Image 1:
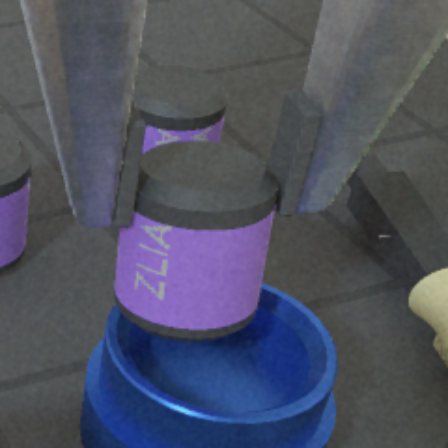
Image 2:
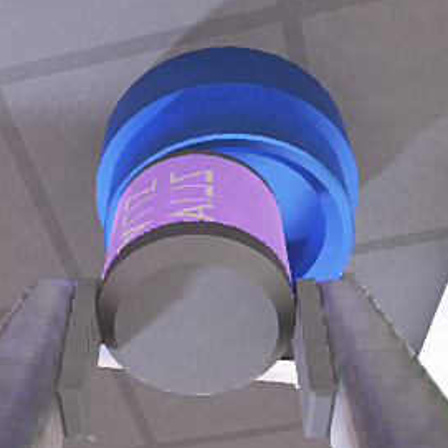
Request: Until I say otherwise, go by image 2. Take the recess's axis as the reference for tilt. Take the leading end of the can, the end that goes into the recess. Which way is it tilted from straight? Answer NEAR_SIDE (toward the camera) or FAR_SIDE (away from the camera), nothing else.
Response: FAR_SIDE
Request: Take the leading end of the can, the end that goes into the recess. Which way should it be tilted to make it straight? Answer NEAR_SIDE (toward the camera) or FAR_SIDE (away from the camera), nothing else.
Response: NEAR_SIDE
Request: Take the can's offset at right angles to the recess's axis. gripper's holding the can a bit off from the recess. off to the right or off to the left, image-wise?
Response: to the left
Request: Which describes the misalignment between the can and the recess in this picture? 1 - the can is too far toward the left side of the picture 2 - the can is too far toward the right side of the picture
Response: 1
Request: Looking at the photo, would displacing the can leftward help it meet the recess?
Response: No
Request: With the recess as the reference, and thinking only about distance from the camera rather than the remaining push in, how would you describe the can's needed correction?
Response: Further from the camera
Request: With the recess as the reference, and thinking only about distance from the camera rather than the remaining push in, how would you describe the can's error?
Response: Closer to the camera than the target
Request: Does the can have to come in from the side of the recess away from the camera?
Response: No
